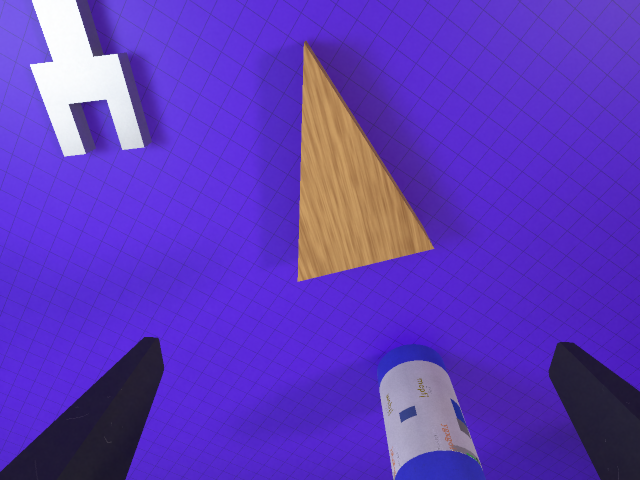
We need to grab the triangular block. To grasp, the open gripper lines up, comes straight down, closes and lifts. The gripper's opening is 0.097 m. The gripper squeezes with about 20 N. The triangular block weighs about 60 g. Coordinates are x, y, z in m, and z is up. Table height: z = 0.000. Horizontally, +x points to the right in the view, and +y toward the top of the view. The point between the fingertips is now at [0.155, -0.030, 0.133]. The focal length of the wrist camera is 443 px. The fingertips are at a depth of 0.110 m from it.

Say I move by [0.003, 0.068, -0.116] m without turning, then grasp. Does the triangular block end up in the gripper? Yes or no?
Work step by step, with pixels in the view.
Open fingertips: [233, 36] and [467, 39]
Their height above the table: 0.017 m
Way in: clear.
The fingers overlap it by 0.010 m from their tips.
Width at the pads: 0.003 m
Once gripped, the pads press on it about 20° from head-on.
Weight: about 60 g
Center of mass: [345, 191], 0.068 m horizontally from the middle of where it's gripped
The pads can hold that.
Answer: Yes

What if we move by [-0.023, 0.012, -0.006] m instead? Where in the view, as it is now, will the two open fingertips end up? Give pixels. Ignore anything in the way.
[69, 299] and [459, 304]
